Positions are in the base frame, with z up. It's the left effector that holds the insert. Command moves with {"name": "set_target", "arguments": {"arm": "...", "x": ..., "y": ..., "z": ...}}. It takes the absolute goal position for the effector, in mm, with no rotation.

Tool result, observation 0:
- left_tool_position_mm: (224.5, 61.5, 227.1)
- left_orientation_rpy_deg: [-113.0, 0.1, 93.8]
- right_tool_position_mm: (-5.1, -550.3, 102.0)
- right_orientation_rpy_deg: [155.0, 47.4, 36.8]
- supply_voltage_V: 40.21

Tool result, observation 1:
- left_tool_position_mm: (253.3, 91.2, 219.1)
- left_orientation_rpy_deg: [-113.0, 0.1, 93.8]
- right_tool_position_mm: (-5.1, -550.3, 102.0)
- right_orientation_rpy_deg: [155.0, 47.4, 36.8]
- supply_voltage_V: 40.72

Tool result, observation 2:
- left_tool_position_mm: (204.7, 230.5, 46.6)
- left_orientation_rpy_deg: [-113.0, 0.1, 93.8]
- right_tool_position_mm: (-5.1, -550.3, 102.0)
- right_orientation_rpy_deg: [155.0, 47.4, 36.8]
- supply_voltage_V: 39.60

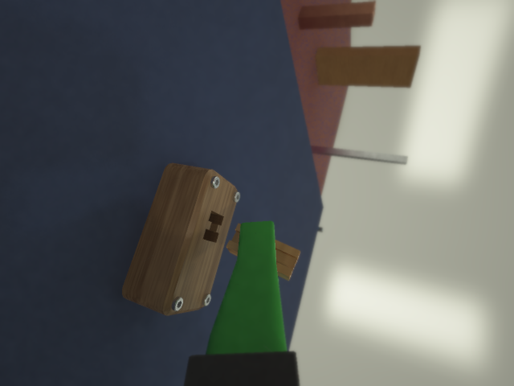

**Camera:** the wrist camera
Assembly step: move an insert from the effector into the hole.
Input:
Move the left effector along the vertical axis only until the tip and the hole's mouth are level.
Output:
{"name": "set_target", "arguments": {"arm": "left", "x": 204.7, "y": 230.5, "z": 35.4}}
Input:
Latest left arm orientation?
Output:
[-113.0, 0.1, 93.8]
